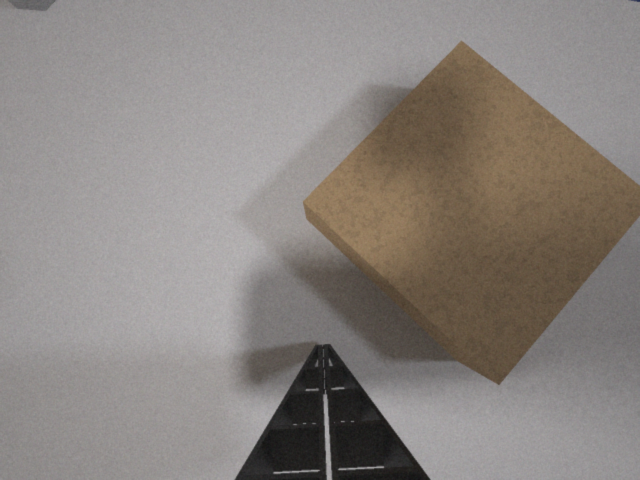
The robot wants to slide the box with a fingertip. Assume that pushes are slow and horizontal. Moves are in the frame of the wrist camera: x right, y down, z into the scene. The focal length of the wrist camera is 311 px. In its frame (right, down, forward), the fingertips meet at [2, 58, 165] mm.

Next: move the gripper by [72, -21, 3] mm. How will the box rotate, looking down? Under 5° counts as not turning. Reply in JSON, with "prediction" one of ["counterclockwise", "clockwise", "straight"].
{"prediction": "counterclockwise"}

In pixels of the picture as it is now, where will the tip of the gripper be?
[456, 308]
